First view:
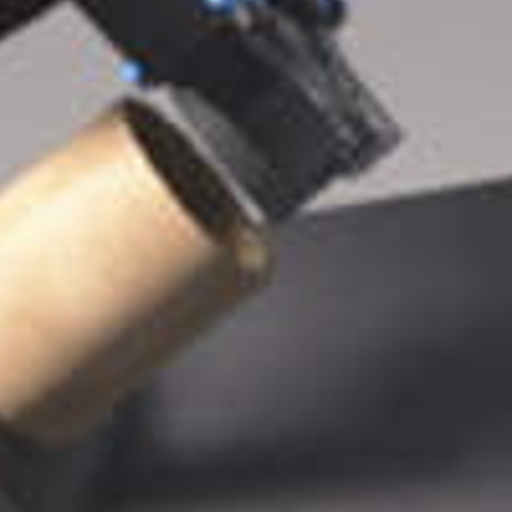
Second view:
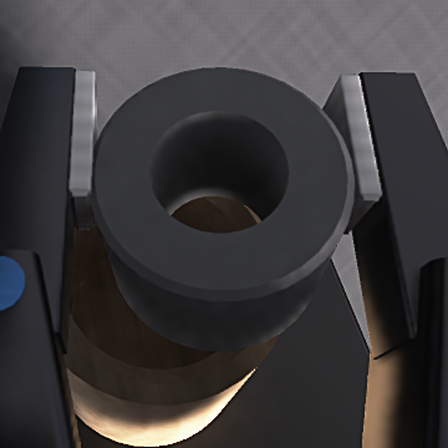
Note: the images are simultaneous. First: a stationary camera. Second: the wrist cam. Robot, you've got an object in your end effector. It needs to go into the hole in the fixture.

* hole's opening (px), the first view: (198, 186)
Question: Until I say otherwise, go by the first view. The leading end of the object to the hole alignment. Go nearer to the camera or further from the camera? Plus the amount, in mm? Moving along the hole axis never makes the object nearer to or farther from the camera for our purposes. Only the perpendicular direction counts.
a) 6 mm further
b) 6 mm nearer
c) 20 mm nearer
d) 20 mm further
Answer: a
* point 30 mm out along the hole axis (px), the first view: (360, 55)
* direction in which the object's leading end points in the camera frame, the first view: [-0.77, 0.63, 0.11]
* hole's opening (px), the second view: (158, 264)
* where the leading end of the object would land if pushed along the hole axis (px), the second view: (207, 266)
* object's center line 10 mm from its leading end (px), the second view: (216, 209)
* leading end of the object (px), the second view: (214, 245)
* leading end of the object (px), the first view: (224, 158)
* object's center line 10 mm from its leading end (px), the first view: (279, 113)
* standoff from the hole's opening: 7 mm
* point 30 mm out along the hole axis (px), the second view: (177, 141)
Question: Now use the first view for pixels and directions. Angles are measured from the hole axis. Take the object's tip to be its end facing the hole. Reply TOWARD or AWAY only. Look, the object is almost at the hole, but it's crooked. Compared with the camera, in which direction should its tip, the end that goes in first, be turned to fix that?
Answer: AWAY
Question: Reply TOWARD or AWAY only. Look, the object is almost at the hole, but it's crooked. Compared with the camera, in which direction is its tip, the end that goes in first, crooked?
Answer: TOWARD
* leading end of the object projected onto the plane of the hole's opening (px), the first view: (186, 188)
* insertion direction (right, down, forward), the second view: [-0.01, 0.51, 0.86]
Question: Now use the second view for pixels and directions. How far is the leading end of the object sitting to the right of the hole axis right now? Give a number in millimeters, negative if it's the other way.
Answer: 6
